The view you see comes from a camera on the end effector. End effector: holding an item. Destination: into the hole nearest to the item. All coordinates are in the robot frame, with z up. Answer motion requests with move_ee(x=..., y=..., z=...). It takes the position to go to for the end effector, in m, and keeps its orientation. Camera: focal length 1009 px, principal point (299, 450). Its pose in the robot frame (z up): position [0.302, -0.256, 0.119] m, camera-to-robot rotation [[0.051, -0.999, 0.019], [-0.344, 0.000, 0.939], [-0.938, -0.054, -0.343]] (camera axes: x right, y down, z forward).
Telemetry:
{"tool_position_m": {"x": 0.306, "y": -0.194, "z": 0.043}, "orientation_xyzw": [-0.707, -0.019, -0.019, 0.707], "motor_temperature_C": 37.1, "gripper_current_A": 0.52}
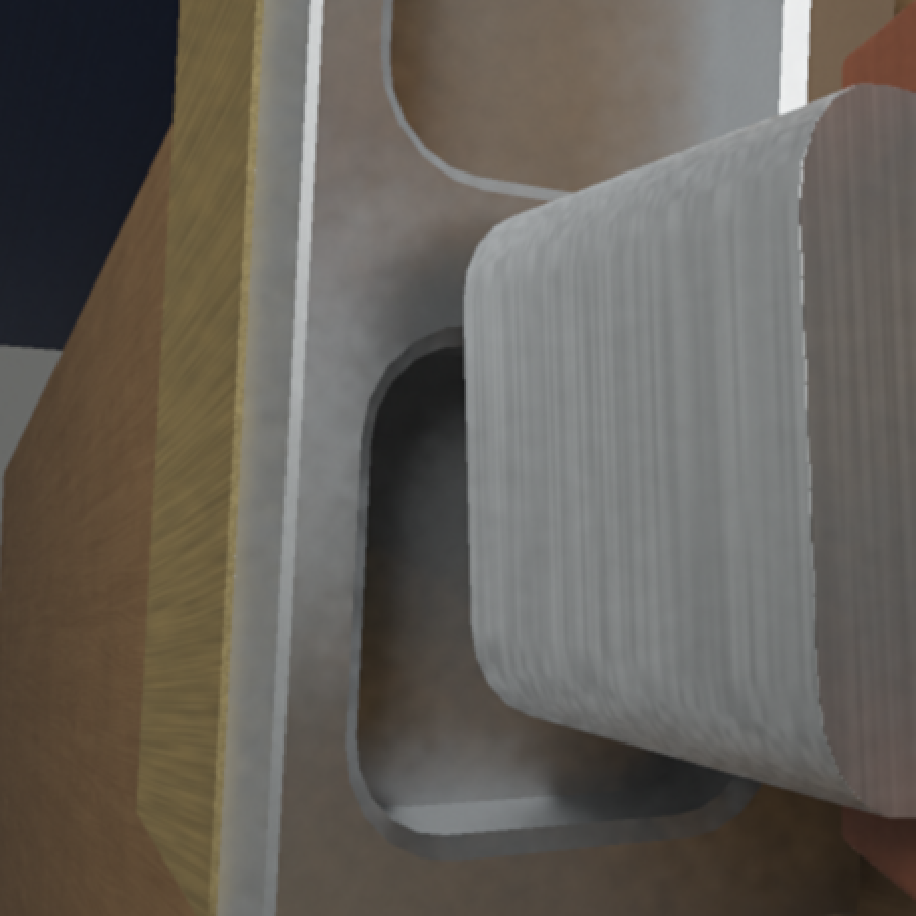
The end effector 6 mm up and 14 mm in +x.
move_ee(x=0.320, y=-0.194, z=0.049)
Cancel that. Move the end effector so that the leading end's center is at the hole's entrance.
move_ee(x=0.291, y=-0.187, z=0.046)
